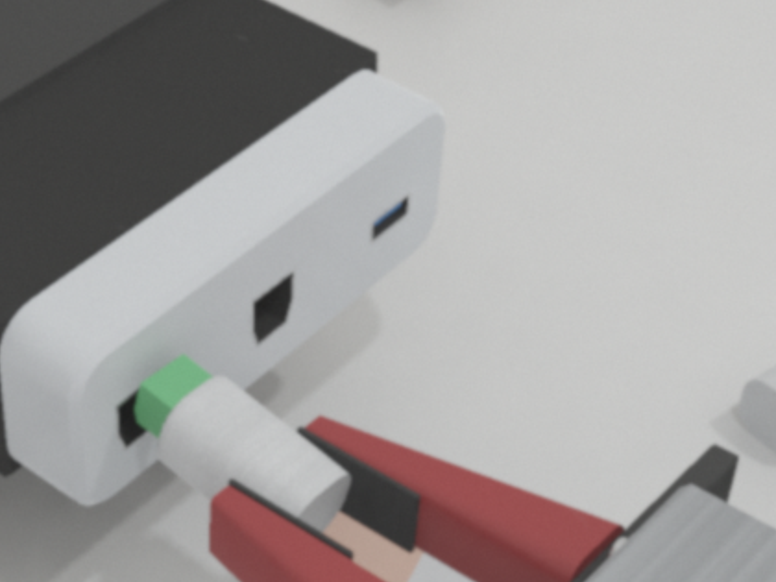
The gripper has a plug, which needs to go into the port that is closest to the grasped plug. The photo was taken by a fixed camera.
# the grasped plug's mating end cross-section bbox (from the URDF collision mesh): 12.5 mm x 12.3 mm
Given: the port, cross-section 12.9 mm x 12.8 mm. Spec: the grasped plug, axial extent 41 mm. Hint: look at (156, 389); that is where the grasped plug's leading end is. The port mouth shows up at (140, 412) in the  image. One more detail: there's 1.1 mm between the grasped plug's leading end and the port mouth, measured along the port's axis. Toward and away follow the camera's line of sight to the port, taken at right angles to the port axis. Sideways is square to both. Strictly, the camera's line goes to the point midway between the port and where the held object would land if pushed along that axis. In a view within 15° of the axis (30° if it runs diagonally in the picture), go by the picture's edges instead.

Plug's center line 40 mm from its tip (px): (312, 514)
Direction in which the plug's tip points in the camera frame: [-0.74, -0.56, 0.38]
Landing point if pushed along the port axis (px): (152, 386)
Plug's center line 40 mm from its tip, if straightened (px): (317, 490)
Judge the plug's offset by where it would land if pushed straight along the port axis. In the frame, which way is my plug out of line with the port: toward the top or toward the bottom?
top
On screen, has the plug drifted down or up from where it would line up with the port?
Up
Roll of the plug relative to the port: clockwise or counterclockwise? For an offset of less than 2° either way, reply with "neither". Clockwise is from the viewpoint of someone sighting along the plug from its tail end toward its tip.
Clockwise
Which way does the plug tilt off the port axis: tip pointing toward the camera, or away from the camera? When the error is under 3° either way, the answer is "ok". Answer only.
Toward
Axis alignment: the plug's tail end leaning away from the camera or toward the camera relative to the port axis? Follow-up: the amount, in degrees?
Away, 7.3°
